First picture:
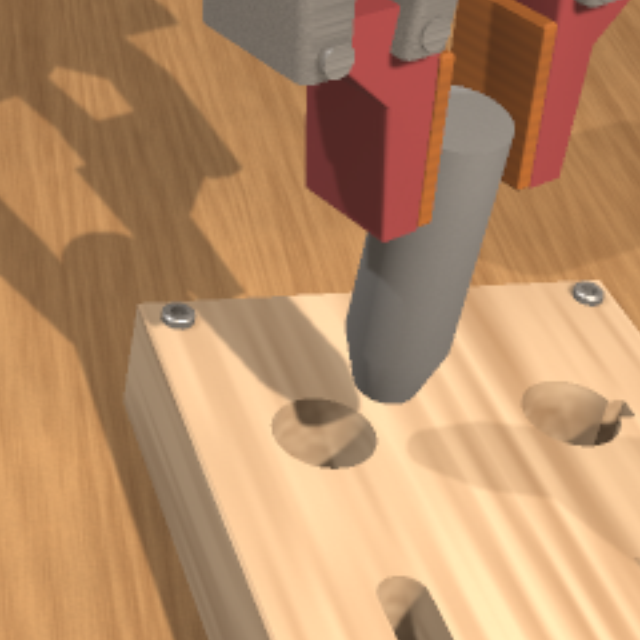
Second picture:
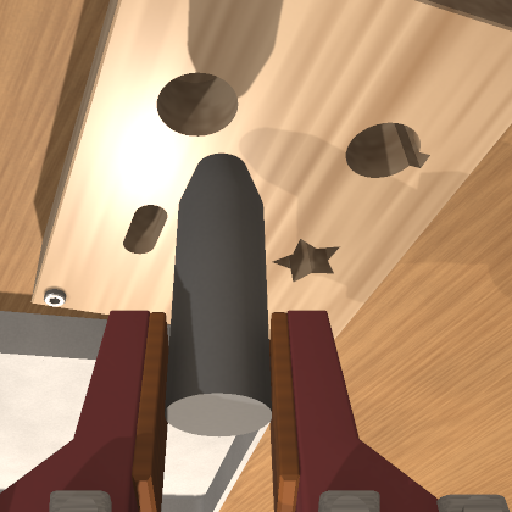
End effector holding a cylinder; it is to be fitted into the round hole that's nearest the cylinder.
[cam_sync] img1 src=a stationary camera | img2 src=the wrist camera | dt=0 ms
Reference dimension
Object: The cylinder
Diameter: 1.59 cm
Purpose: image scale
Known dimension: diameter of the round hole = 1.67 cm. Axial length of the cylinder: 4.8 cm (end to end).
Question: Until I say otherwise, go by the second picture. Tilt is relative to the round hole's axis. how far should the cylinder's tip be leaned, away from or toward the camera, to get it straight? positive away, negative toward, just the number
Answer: +4°
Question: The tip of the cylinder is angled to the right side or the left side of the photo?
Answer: It is angled to the right side.
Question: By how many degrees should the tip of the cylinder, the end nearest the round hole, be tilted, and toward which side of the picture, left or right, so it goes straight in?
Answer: 3° to the left
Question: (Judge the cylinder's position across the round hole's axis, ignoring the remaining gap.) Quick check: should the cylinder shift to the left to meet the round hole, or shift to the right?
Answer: It should shift to the left.
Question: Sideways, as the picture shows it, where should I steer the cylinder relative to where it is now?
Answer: Further left
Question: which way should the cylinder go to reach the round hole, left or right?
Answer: left
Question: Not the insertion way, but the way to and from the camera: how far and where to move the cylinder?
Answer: 6.0 mm closer to the camera
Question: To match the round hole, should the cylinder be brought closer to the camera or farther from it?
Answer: Closer
